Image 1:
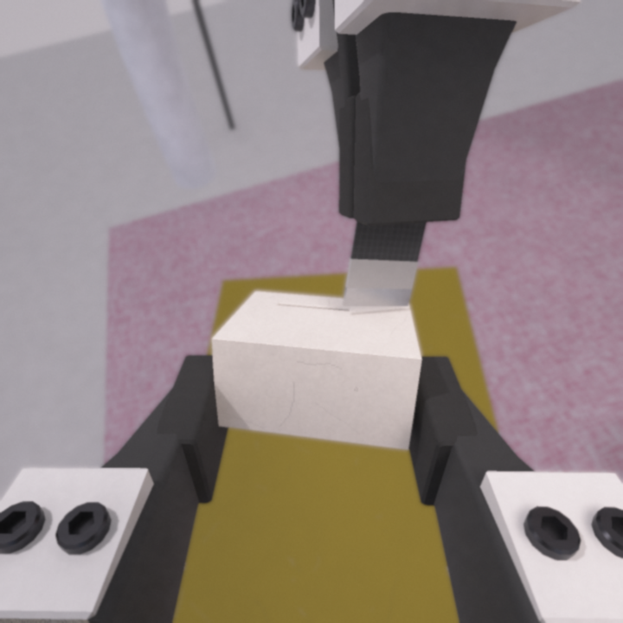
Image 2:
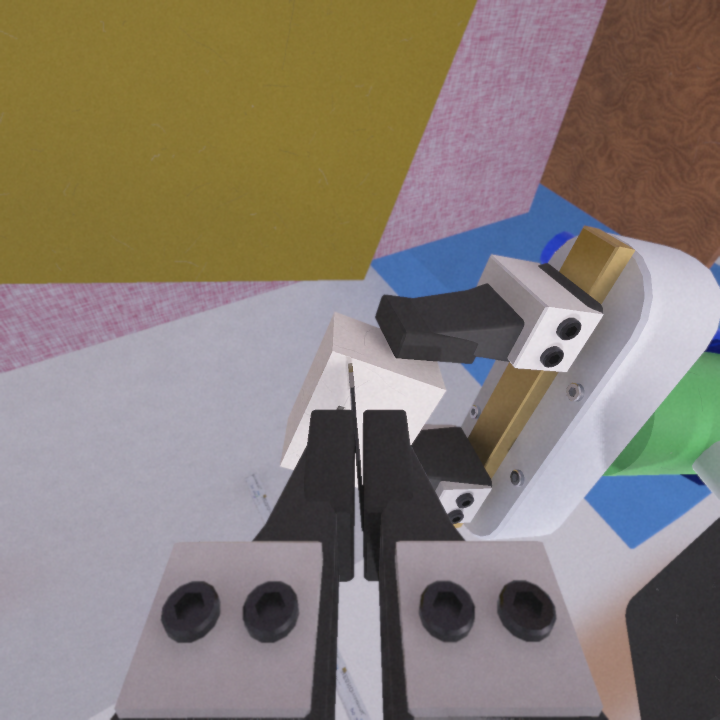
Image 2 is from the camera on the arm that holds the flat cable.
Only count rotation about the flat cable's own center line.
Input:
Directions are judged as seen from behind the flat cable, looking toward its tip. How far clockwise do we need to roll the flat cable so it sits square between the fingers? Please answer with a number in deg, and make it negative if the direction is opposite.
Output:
3
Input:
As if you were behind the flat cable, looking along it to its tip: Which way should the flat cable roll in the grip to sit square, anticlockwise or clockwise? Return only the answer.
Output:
clockwise
